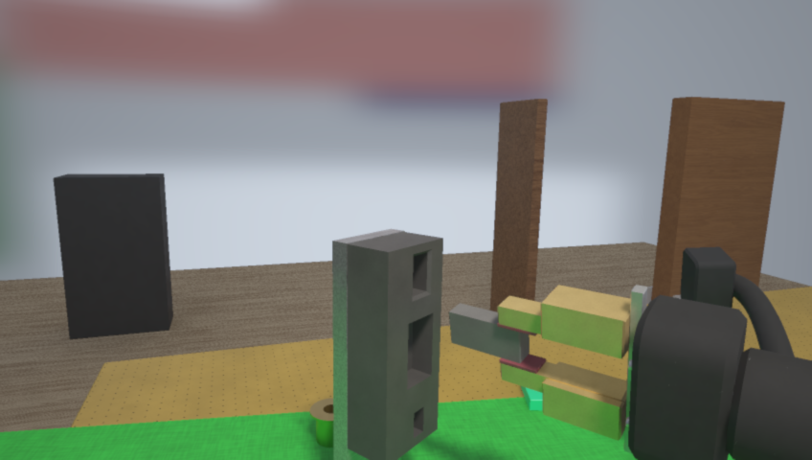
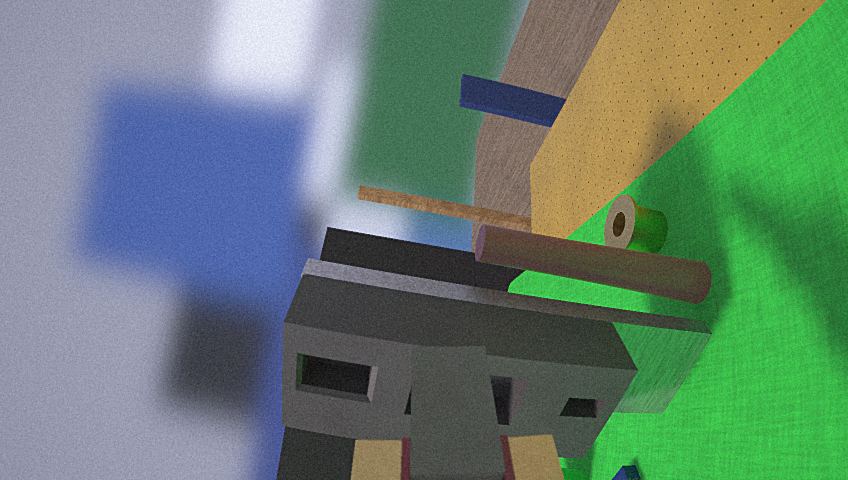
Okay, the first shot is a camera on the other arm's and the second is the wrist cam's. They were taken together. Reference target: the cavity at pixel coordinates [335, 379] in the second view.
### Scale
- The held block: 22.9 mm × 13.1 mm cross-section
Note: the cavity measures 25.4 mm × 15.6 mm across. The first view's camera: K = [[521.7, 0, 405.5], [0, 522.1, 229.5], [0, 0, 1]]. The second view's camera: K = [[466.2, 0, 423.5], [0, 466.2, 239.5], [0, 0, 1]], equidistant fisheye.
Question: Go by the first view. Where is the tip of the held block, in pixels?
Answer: (454, 322)

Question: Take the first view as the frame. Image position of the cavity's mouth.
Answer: (422, 274)

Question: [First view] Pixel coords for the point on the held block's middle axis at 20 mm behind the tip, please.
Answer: (481, 330)

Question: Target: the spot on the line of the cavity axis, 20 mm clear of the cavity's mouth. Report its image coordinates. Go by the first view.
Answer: (449, 280)

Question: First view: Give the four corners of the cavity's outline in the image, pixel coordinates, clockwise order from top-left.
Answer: (415, 257), (430, 252), (429, 291), (414, 297)

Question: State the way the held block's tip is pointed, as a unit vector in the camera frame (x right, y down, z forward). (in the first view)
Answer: [-0.79, -0.12, 0.60]

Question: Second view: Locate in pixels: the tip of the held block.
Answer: (447, 360)

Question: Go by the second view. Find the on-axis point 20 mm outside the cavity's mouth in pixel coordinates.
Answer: (327, 419)

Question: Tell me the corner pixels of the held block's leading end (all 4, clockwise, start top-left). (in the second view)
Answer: (414, 347), (482, 346), (479, 372), (415, 373)

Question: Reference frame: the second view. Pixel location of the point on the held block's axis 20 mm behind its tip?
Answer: (451, 405)

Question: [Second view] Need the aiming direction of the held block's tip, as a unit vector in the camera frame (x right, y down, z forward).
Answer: [-0.01, -0.45, 0.89]

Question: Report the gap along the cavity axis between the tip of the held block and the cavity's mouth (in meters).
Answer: 0.0091

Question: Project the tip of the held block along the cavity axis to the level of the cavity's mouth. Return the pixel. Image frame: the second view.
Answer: (446, 342)

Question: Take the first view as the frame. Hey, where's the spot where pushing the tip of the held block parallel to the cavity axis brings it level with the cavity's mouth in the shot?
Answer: (443, 319)

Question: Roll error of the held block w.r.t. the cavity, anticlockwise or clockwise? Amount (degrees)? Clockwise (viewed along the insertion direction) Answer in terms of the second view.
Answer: 12 degrees anticlockwise

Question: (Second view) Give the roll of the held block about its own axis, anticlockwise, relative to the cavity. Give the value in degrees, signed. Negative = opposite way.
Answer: 12

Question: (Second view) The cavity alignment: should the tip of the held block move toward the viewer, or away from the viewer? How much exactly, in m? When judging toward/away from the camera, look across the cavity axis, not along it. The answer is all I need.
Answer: 0.0217 m away

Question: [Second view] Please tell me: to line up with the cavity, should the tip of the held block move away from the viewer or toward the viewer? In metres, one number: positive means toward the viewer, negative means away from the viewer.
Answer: -0.0217

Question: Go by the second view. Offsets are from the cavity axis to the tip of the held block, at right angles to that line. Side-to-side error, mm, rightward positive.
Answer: 38.2 mm

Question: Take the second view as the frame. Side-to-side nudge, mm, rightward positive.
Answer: -38.2 mm

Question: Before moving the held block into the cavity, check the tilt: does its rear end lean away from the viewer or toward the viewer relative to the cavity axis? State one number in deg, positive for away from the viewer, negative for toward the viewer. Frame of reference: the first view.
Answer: 0
